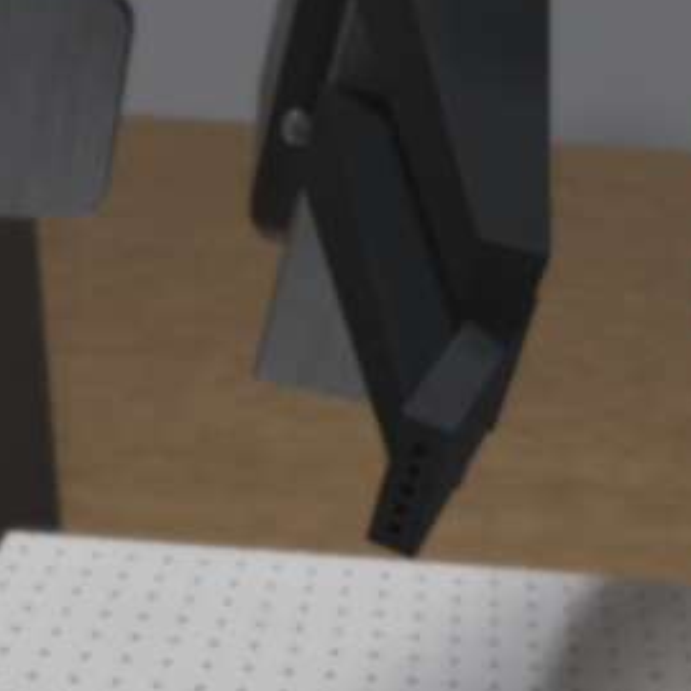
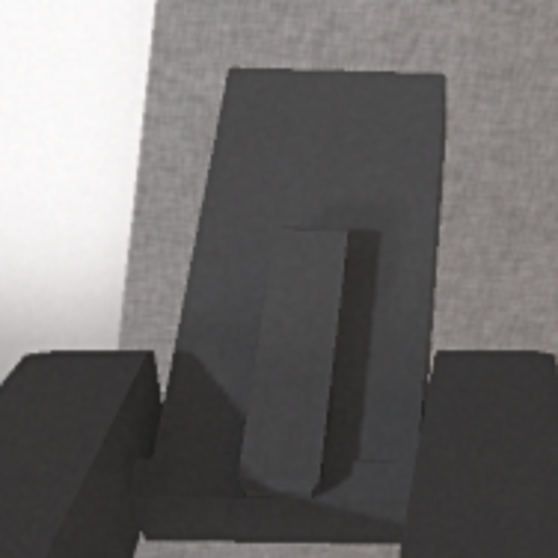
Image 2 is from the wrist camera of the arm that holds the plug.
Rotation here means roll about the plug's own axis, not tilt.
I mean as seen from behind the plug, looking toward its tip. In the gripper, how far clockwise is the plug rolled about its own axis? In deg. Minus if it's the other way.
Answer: 3

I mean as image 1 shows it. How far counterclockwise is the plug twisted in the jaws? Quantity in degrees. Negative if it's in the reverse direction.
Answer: 3

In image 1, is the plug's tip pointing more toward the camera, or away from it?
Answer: Toward

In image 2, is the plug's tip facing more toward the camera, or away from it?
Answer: Away

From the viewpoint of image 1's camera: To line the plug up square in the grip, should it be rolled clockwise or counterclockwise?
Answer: Clockwise

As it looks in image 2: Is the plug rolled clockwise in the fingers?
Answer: Yes
